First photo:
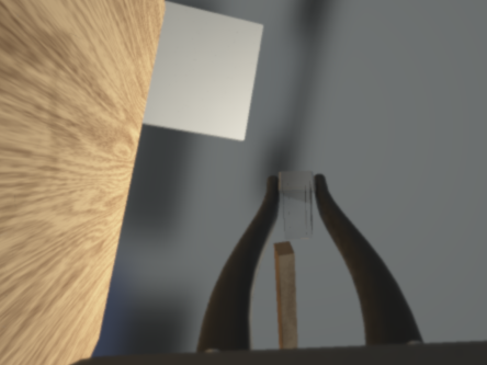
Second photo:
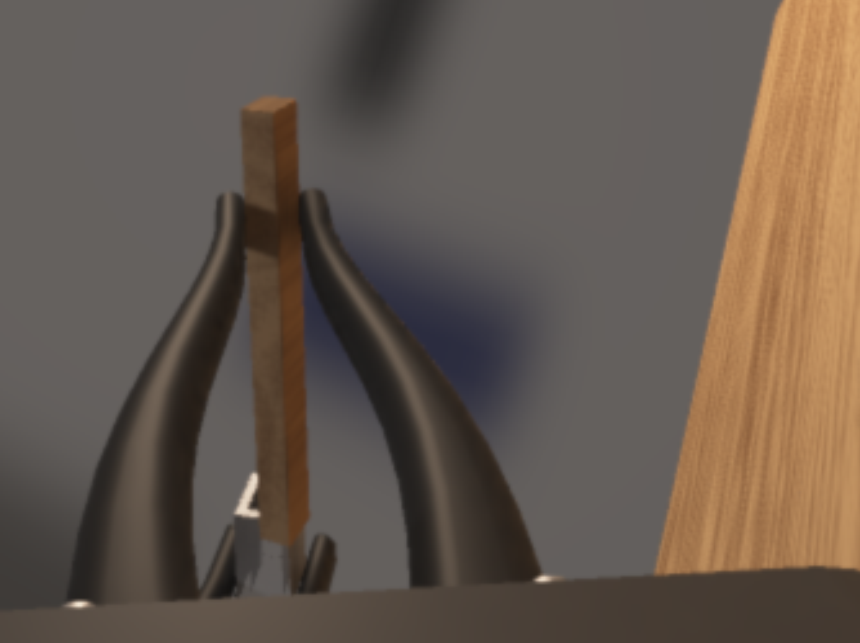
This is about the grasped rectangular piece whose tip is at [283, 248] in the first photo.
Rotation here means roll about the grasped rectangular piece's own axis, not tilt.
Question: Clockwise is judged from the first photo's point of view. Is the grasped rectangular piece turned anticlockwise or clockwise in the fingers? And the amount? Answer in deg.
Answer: 28.1 degrees anticlockwise
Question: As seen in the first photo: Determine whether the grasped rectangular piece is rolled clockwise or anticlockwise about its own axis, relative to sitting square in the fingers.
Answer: anticlockwise
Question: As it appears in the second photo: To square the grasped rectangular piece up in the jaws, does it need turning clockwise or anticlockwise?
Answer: anticlockwise
